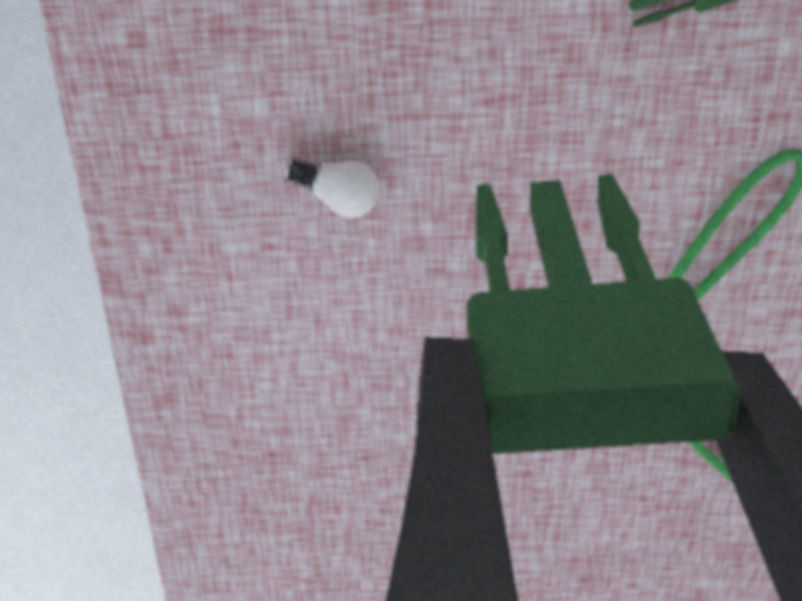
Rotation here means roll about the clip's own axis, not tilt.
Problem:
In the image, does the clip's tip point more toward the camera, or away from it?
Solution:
away
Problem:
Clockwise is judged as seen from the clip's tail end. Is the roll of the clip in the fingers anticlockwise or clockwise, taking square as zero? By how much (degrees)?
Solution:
anticlockwise, 9.4 deg
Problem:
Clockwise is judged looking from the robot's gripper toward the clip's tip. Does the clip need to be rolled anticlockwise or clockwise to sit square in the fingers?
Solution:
clockwise
